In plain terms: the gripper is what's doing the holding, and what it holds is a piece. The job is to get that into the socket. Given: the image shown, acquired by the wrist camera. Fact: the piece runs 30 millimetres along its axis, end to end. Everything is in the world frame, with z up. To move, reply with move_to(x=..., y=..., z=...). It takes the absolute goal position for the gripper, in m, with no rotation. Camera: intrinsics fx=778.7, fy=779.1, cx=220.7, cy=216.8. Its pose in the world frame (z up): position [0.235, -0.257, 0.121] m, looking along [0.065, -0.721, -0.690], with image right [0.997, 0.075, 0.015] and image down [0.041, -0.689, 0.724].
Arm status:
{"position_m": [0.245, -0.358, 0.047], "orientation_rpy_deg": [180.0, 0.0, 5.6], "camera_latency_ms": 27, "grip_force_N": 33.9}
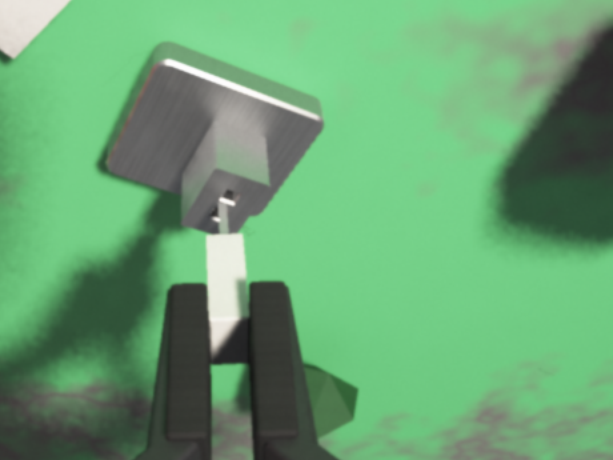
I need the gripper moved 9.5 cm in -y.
move_to(x=0.245, y=-0.453, z=0.047)
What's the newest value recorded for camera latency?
27 ms
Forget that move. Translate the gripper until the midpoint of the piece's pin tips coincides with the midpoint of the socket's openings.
move_to(x=0.245, y=-0.357, z=0.045)
